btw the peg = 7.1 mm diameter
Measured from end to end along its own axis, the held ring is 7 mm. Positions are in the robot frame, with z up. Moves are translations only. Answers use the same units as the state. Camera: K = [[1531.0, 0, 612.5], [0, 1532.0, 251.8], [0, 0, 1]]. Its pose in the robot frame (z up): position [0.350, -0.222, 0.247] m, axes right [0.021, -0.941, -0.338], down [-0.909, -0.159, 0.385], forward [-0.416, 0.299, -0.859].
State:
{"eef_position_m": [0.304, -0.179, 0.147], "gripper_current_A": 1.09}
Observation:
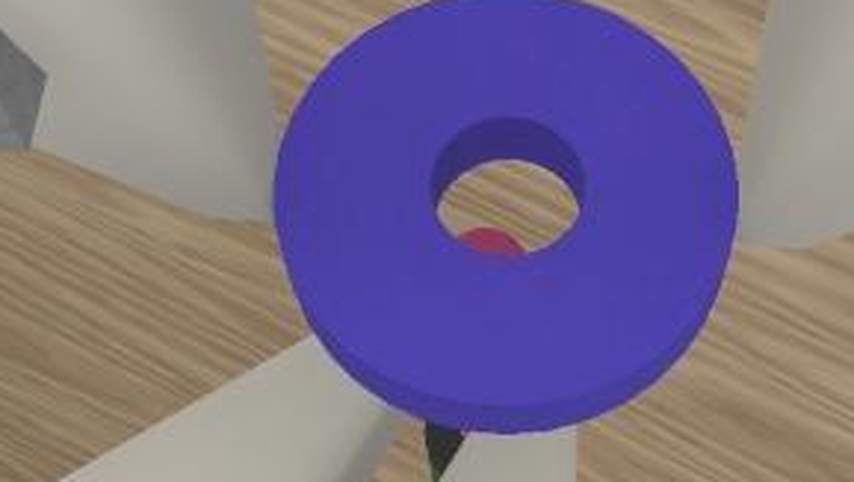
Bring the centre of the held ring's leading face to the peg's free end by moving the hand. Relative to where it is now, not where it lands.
[-0.004, 0.003, -0.002]
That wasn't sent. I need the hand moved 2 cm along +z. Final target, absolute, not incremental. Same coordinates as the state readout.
[0.304, -0.179, 0.167]
